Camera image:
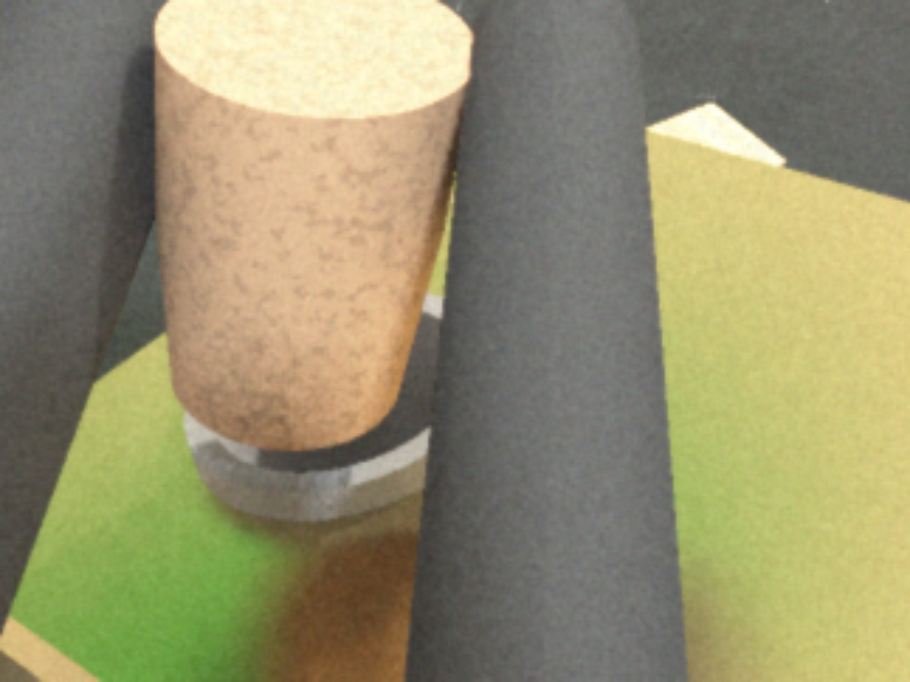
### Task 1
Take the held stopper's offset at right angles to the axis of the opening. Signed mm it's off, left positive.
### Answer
3.9 mm
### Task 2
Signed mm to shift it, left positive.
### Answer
-3.9 mm
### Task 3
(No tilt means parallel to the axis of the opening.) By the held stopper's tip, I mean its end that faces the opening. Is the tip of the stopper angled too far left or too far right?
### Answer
Too far left
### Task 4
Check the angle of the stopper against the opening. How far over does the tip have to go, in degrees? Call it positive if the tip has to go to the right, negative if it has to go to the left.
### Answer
+17°
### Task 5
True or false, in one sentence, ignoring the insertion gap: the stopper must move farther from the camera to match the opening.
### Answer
True, it must move farther from the camera.
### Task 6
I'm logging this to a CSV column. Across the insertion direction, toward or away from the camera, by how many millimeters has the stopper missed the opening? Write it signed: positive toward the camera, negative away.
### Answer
7.8
